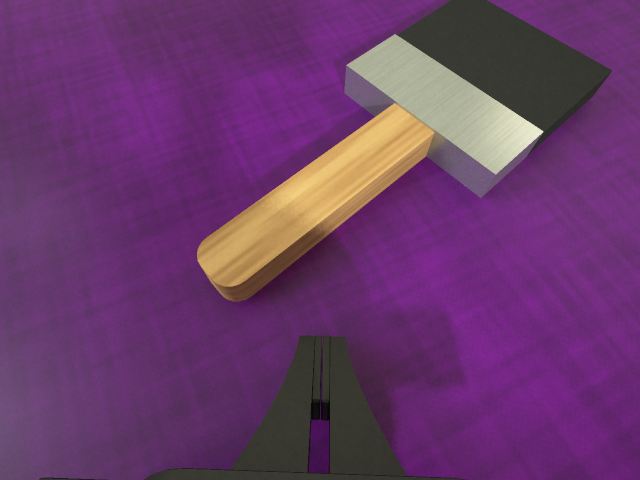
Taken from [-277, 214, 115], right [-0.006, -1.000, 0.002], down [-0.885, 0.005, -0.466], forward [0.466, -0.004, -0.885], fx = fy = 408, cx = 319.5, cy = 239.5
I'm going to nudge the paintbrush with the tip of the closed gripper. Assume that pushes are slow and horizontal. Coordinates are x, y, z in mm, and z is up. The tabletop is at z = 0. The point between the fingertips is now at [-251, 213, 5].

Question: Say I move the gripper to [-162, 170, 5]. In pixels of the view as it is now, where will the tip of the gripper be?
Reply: [437, 100]

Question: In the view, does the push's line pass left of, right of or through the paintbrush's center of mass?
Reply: Through it

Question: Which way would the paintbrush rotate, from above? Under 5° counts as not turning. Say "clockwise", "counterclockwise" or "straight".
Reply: straight
